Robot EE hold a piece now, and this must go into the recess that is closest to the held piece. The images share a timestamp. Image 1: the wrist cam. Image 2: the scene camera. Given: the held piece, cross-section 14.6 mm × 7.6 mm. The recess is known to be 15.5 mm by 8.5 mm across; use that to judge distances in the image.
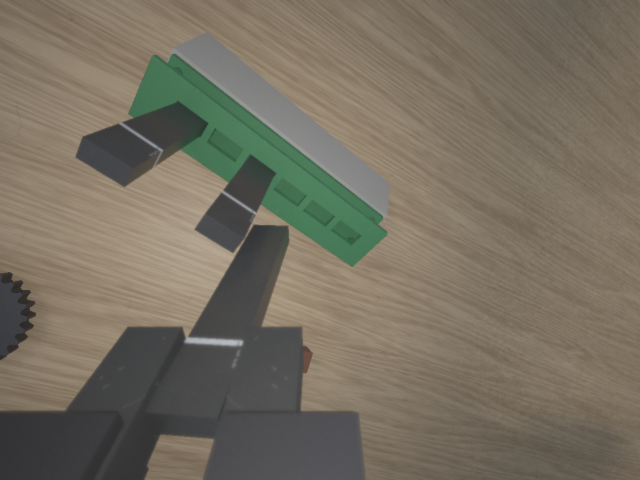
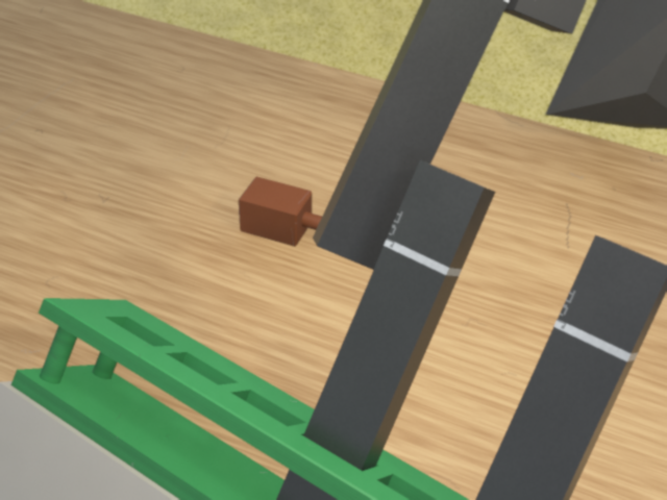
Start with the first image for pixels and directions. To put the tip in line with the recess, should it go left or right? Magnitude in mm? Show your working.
Tip at (271, 233), recess at (290, 192)
Gap along the axis ≈ 36.6 mm
Pushed straight in, it lands at (284, 196)
Its miss has a component of 4.3 px left
Scale that way ≈ 1.96 px/mm
Offset = 4.3 / 1.96 = 2.2 mm
Answer: Right, 2.2 mm
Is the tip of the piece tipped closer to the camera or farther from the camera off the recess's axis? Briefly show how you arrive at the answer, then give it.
Tip at (271, 233)
50 mm back along its center line: (233, 317)
If it were straight, that would be at (240, 324)
The difference has a component of 4.1 px closer to the camera
At about 2.44 px/mm, that's 4.1 / 2.44 = 1.7 mm
Its tail end leans asin(1.7 / 50) = 2° that way, so its tip points farther from the camera
Answer: Farther
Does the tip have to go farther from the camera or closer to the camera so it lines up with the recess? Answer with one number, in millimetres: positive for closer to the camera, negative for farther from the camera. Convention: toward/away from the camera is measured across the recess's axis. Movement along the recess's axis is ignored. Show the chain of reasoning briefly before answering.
The first image: tip at (271, 233), recess at (290, 192)
The second image: tip at (345, 255), recess at (268, 407)
Let g be the gap along the axis, d the offset away from the first image's camera, and s the offset to the right in the first image
s ≈ -2.2 mm
In the first image it looks 18.4 mm out along the axis: 0.42 g + 0.91 d + 0.01 s = 18.4
In the second image it looks 35.9 mm out along the axis: 0.96 g + 0.29 d + 0.04 s = 35.9
Solving: g = 36.5 mm, d = 3.4 mm
Answer: +3.4
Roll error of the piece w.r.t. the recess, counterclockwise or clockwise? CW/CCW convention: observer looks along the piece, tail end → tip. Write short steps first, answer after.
Across its tip, its midline runs from (254, 232) to (289, 233)
Matched to the recess, that would run from (257, 222) to (285, 243)
So it's rolled about 39° counterclockwise
Answer: Counterclockwise
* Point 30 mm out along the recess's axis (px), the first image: (281, 220)
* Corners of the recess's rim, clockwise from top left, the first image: (282, 177), (307, 195), (297, 207), (272, 189)
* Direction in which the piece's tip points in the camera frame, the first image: [0.08, -0.49, 0.87]
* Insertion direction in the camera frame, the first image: [0.04, -0.53, 0.84]
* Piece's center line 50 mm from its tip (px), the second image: (447, 38)
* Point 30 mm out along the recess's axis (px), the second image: (321, 280)
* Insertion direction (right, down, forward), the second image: [-0.38, 0.91, 0.13]
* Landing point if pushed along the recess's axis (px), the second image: (281, 408)
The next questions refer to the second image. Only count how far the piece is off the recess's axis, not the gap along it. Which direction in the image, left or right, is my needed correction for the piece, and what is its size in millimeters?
Left, 2.6 mm
